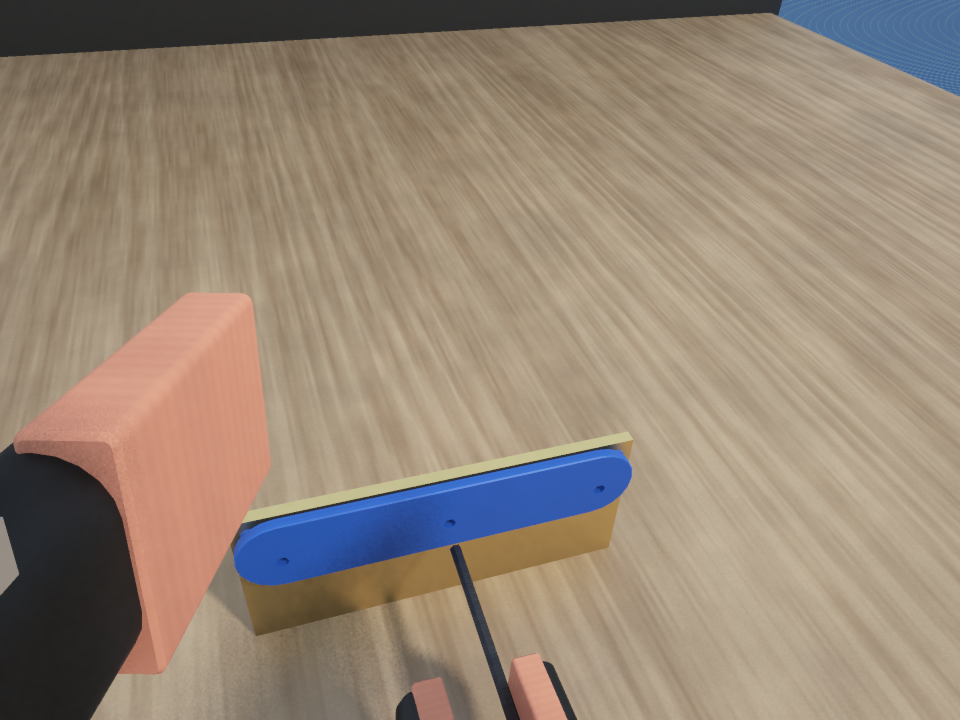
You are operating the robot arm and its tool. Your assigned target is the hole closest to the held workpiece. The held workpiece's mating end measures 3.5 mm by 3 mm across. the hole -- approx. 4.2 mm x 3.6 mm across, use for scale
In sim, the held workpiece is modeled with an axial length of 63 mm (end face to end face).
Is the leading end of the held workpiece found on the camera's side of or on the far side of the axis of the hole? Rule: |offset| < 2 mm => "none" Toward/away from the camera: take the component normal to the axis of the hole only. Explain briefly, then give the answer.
Tip at (455, 547), hole at (449, 523)
Gap along the axis ≈ 8.0 mm
Pushed straight in, it lands at (447, 527)
Its miss has a component of 2.6 px away from the camera
Scale that way ≈ 1.95 px/mm
Offset = 2.6 / 1.95 = 1.3 mm
Final answer: none
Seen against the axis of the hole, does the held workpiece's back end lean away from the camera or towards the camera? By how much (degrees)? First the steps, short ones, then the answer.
If it were straight, the held workpiece would be seen about 55° from end-on
It's seen about 55° from end-on
Its back end leans 55 - 55 = 0°
Final answer: 0°
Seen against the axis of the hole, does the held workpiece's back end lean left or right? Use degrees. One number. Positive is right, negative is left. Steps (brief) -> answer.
Tip at (455, 547)
50 mm back along its center line: (507, 703)
If it were straight, that would be at (509, 702)
The difference has a component of 2.0 px left
At about 3.95 px/mm, that's 2.0 / 3.95 = 0.5 mm
Its back end leans asin(0.5 / 50) = 1° that way, so its tip points right
Final answer: -1
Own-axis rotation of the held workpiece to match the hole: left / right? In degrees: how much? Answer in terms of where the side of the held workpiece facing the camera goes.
Hard to tell from this view: probably between 14° left and 21° right. I'd look again from closer, or from another side.
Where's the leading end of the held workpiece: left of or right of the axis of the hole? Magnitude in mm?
left, 0.9 mm
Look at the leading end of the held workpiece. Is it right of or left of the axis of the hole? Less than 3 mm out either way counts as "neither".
neither
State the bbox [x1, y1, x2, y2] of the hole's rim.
[443, 519, 455, 528]
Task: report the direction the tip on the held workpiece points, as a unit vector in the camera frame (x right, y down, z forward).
[-0.29, -0.62, 0.73]
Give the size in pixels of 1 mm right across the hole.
3.2
